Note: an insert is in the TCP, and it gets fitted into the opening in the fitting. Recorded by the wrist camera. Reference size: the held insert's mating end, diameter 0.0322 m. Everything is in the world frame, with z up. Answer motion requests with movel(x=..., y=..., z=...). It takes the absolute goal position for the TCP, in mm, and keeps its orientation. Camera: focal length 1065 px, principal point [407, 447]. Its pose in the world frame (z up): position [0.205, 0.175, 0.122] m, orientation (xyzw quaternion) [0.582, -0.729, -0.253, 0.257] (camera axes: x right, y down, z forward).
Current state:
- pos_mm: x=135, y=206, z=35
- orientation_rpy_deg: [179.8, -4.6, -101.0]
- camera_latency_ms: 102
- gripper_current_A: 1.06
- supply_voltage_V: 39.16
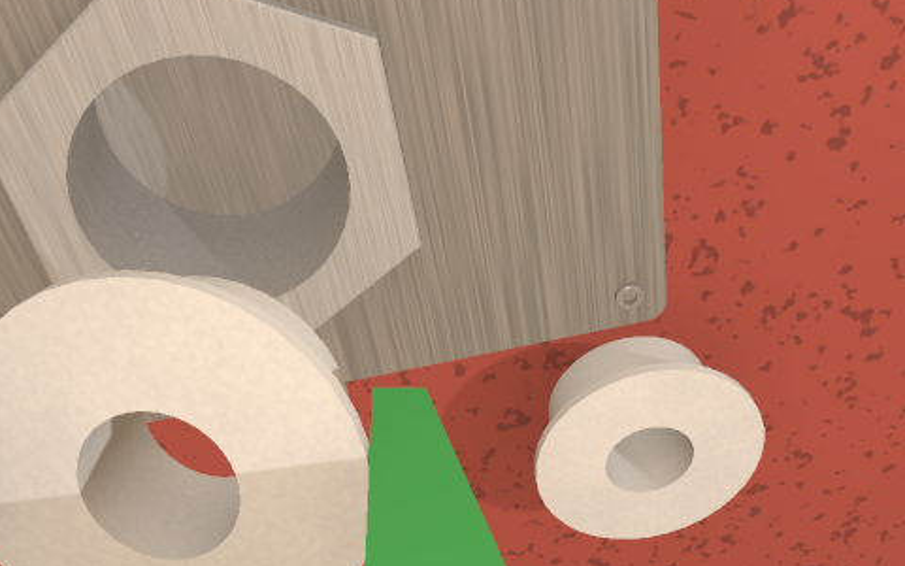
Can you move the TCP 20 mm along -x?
movel(x=115, y=206, z=35)
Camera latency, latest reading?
102 ms
